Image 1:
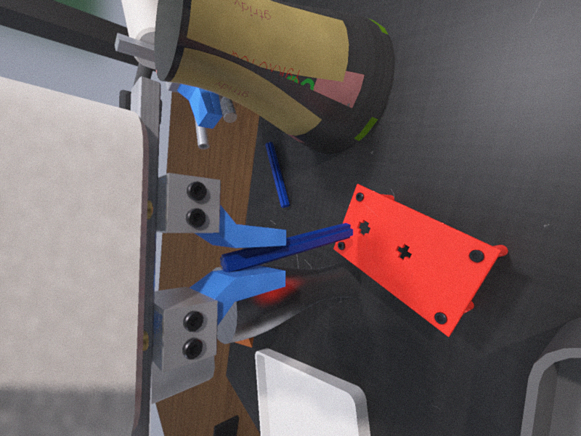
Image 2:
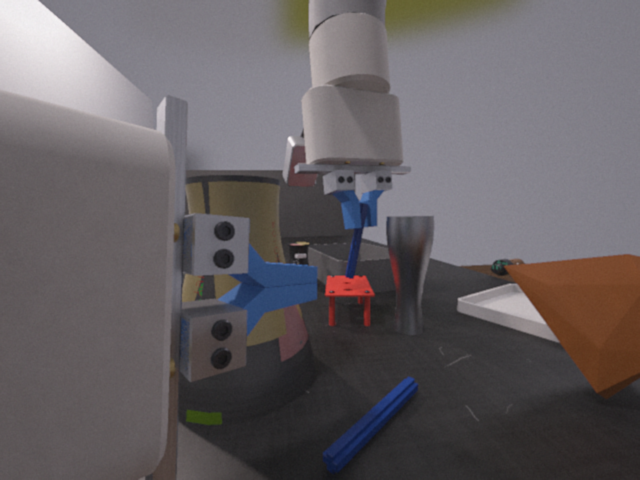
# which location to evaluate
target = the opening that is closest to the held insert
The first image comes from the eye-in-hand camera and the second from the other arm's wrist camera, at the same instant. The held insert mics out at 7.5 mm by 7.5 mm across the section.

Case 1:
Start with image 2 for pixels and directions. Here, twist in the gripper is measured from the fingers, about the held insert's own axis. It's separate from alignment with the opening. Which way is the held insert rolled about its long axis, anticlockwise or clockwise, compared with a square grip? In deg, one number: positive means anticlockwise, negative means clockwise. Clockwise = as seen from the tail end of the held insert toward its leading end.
-15

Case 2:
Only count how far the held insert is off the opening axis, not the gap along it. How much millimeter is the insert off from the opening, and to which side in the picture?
1.3 mm to the right

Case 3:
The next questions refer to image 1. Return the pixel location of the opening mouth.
[363, 228]

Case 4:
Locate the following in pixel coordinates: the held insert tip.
[348, 230]

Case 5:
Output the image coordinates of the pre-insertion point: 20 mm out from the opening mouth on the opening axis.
[338, 228]

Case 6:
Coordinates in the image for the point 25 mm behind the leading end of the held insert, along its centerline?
[310, 240]

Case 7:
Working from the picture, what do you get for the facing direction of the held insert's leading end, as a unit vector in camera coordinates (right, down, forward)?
[0.83, -0.17, 0.53]

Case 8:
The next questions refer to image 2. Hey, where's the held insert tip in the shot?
[349, 277]

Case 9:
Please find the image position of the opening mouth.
[348, 289]

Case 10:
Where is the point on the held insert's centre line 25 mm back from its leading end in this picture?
[354, 251]

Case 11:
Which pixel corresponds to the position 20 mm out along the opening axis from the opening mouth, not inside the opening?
[347, 268]

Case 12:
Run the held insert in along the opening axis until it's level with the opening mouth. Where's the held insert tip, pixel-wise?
[349, 290]

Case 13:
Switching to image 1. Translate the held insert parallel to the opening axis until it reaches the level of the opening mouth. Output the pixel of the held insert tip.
[361, 229]

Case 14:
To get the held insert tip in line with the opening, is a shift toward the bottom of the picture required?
No
